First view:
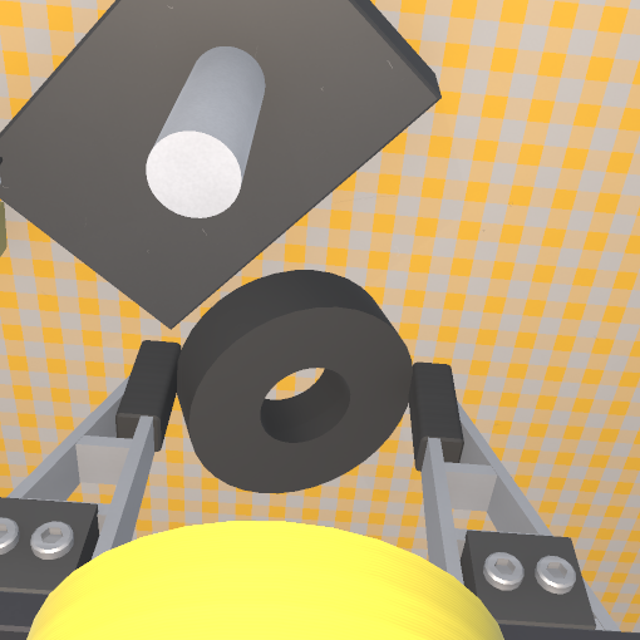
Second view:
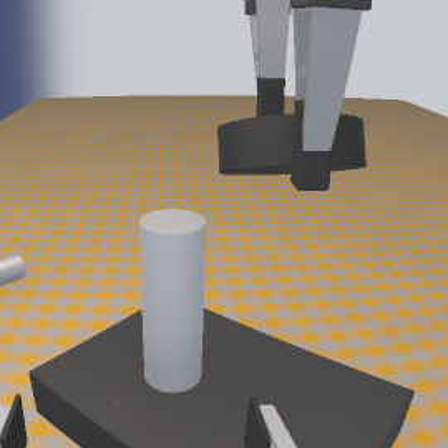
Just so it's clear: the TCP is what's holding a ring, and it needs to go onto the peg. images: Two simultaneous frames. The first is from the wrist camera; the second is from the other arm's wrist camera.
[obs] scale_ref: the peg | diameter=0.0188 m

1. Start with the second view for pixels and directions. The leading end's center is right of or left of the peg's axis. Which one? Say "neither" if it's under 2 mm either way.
right

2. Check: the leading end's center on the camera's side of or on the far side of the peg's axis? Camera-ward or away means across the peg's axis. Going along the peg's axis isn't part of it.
far side

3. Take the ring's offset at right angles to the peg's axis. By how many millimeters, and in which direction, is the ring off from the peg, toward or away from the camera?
26.3 mm away from the camera

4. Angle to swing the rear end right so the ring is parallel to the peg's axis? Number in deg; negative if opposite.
5

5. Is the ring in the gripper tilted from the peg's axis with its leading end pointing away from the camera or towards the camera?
towards

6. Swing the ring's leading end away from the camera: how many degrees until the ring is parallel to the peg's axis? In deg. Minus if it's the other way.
20
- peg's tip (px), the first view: (193, 175)
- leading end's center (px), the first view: (285, 364)
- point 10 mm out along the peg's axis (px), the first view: (185, 198)
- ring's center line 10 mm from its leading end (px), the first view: (299, 392)
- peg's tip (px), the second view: (172, 220)
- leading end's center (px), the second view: (292, 170)
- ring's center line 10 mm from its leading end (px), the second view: (291, 139)
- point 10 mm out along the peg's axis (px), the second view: (172, 187)
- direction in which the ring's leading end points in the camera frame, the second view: [0.04, 1.00, -0.03]
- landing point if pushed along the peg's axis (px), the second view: (291, 195)
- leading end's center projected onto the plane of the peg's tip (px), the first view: (287, 341)

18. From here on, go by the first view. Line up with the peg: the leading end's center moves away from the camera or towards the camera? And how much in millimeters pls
towards, 35.5 mm

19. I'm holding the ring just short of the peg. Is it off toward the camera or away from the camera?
It's off away from the camera.
